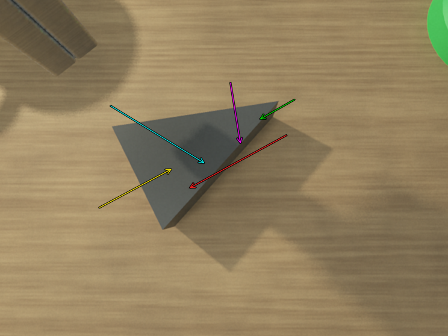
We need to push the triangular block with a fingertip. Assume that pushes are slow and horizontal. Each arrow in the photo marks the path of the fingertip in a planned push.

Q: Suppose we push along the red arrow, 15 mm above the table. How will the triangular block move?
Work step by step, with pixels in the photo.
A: The push goes from [286, 135] to [190, 187].
In the photo, it goes mostly left.
The center of mass is at [189, 155].
The push's line passes below the center of mass.
Pushing left, below the center of mass, turns it clockwise.
Answer: It slides, and turns clockwise by about 5° (seen from above).
